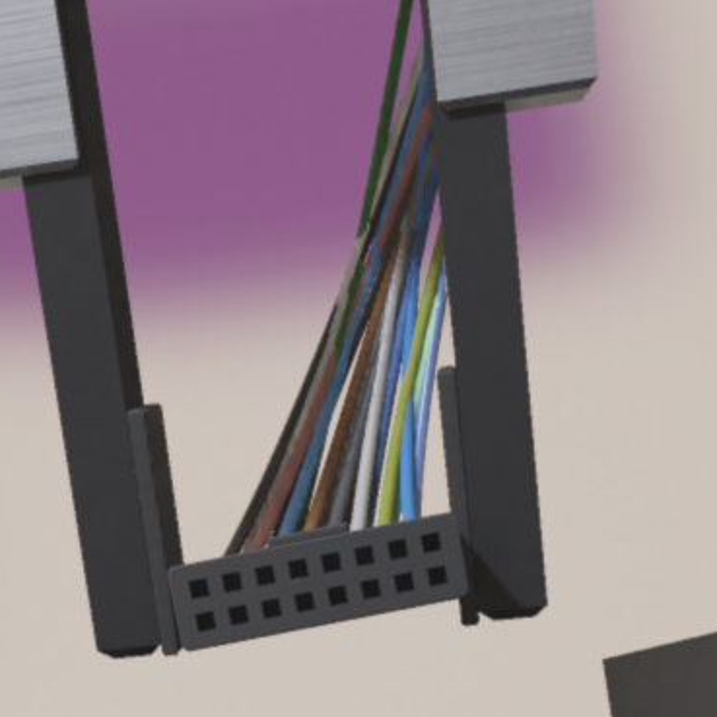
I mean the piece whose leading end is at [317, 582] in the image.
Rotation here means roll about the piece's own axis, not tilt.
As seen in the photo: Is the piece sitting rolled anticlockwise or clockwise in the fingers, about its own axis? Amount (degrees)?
5° anticlockwise

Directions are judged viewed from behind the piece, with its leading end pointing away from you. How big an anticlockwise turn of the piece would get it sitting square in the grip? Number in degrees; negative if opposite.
+5

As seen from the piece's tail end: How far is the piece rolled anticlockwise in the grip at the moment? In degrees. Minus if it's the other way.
-5
